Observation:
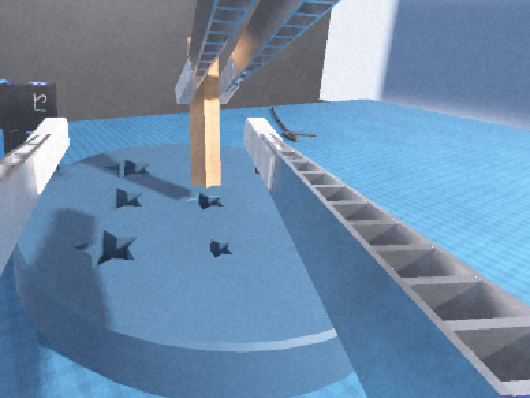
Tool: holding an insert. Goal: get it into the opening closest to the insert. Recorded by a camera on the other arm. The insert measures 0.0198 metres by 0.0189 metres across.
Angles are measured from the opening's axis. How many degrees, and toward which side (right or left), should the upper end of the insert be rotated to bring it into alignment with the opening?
5° to the right

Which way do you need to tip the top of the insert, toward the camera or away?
toward

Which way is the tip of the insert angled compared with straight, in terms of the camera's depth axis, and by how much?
Toward the camera, 11°
